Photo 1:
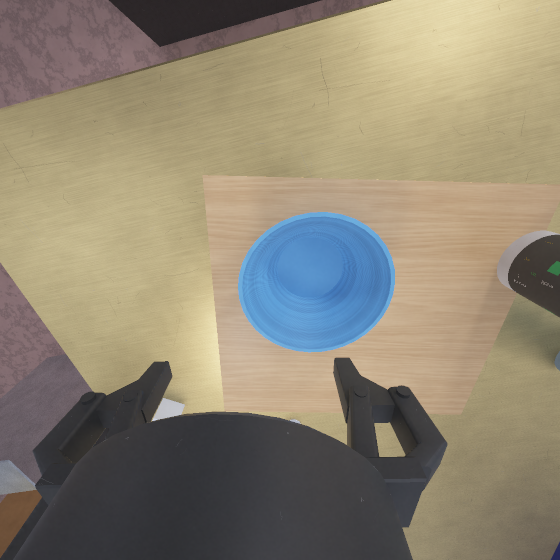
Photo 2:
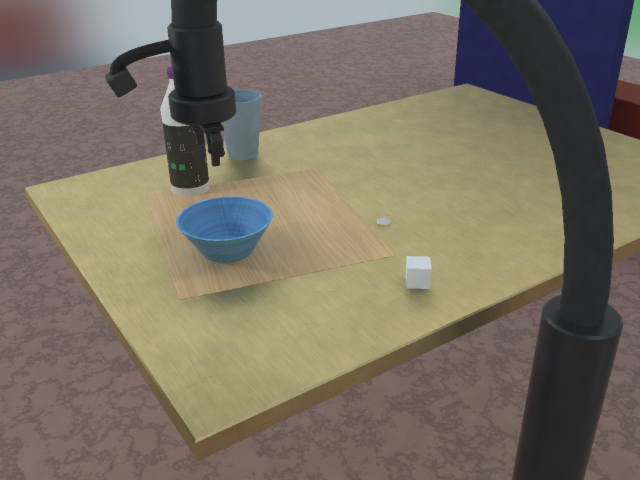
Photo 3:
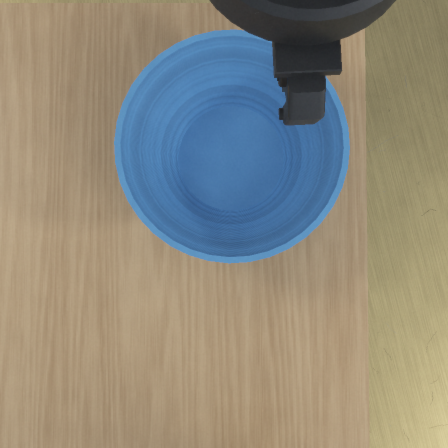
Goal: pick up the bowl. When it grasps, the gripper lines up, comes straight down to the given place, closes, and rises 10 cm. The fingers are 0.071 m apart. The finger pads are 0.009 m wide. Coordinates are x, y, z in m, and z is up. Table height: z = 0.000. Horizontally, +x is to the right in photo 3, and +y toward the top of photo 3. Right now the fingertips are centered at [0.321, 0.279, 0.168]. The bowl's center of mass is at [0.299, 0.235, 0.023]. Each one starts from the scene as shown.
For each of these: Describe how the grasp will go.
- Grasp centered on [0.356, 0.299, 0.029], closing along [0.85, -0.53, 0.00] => The fingers miss it, and close on air.
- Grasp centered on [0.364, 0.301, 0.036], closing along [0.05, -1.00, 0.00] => A finger hits the bowl on the way in.
